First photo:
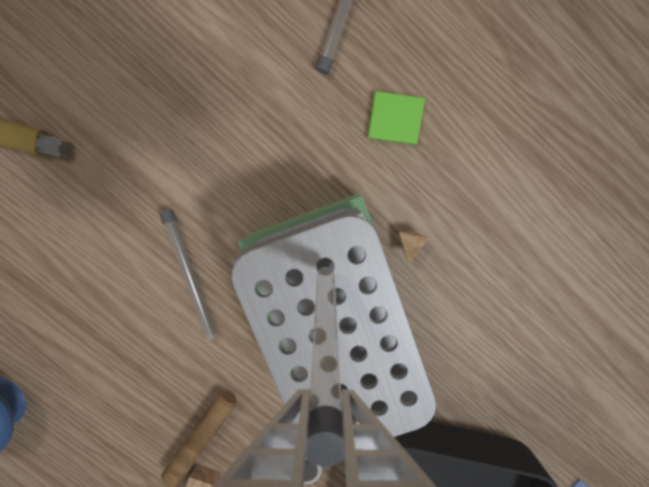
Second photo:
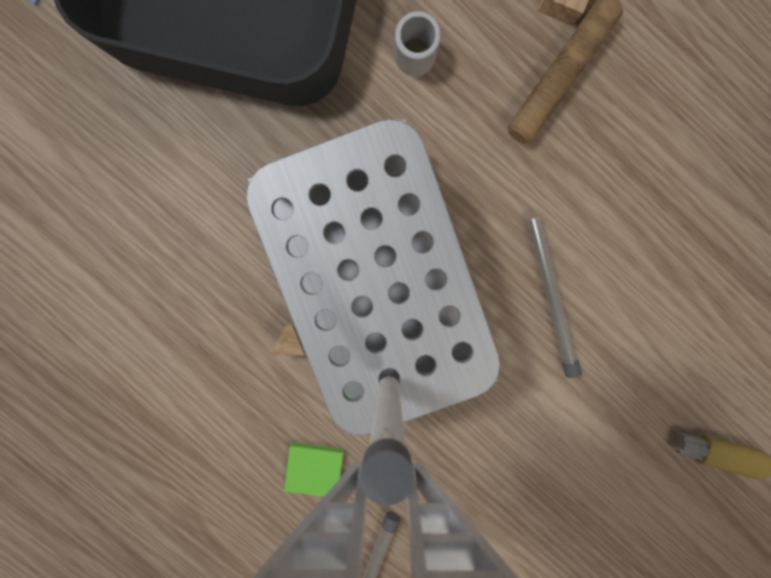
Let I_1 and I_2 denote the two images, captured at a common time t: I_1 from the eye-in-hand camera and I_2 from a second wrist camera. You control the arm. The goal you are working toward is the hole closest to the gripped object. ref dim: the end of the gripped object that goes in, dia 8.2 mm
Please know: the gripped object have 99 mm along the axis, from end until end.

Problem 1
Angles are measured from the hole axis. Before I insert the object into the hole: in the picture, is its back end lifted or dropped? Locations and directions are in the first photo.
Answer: Dropped

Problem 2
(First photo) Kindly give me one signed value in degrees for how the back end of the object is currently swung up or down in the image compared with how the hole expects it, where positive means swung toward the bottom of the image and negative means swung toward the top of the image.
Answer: +8°

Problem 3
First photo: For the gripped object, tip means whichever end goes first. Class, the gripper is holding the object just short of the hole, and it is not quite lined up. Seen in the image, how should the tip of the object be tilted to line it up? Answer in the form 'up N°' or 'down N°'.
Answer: down 8°
